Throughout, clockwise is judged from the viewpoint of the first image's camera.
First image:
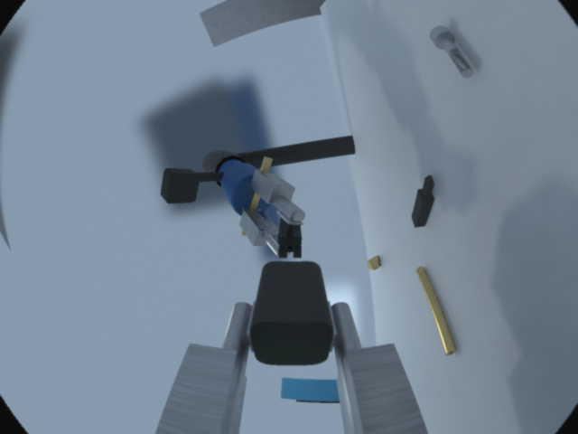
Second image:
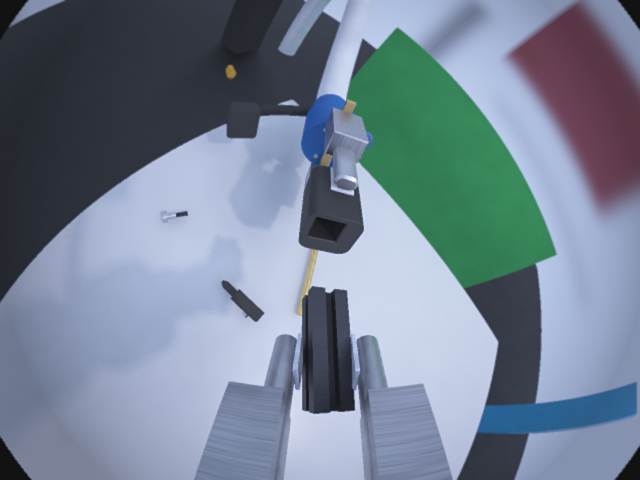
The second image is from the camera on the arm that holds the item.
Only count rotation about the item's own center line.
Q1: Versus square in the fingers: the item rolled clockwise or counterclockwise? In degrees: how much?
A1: Counterclockwise, 20°
